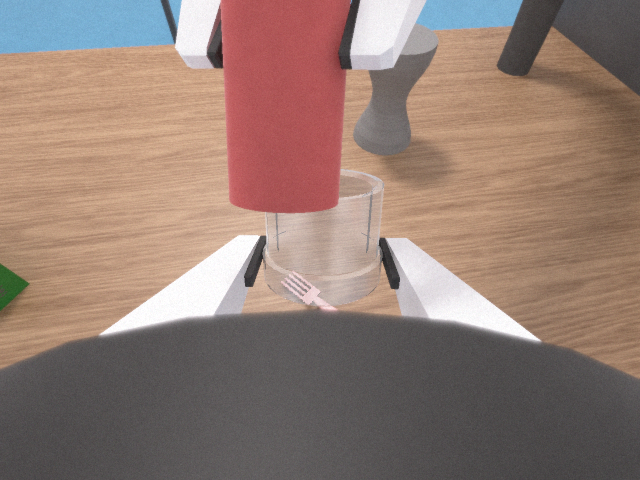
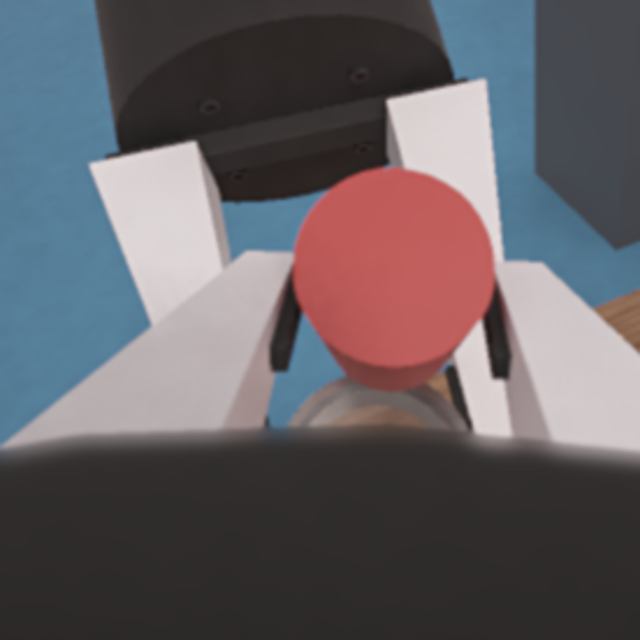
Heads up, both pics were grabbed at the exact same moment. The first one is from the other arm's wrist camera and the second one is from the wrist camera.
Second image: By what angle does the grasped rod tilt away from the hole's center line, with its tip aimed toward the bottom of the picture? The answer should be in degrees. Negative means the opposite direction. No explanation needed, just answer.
-6.4
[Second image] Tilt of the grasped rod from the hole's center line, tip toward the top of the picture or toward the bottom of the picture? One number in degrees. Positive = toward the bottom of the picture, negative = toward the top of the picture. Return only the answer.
-6.4
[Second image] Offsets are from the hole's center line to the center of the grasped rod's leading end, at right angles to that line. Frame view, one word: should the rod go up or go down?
down
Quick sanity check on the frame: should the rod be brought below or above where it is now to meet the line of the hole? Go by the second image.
Below
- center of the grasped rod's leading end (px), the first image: (284, 199)
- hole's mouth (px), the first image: (323, 181)
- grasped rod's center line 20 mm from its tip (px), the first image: (285, 109)
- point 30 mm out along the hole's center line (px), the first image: (325, 72)
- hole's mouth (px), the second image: (377, 471)
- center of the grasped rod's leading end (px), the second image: (391, 324)
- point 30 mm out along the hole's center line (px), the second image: (375, 455)
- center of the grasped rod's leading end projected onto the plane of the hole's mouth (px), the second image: (391, 327)
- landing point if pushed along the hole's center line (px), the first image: (285, 208)
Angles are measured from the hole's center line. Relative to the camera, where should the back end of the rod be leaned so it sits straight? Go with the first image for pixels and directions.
Toward the camera
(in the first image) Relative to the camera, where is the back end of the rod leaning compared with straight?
Away from the camera
